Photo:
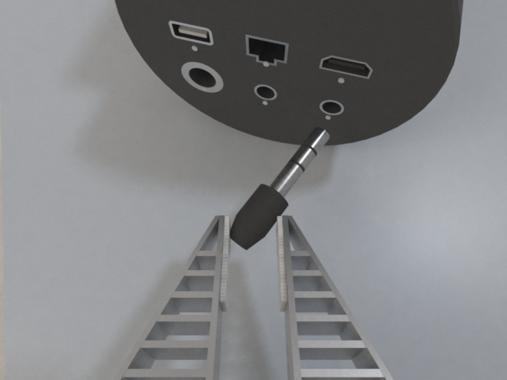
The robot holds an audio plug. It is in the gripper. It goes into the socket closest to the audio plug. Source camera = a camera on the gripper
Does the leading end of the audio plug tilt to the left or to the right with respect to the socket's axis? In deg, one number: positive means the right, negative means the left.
21.2
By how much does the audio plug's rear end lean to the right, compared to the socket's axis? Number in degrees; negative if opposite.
-21.2
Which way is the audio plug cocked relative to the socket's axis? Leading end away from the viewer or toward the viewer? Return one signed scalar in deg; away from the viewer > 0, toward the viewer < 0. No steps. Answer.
-0.3
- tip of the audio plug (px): (323, 131)
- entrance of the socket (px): (331, 107)
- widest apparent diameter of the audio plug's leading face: 12 px
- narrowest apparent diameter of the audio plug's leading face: 6 px
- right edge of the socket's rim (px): (341, 109)
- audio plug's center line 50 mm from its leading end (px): (237, 242)
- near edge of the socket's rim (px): (333, 101)
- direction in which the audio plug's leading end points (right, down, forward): [0.60, -0.76, 0.24]
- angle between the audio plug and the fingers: 41.5°
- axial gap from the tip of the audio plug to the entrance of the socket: 11 mm
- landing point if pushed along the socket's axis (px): (329, 106)
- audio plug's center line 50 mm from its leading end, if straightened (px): (289, 268)
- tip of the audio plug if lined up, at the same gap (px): (325, 132)
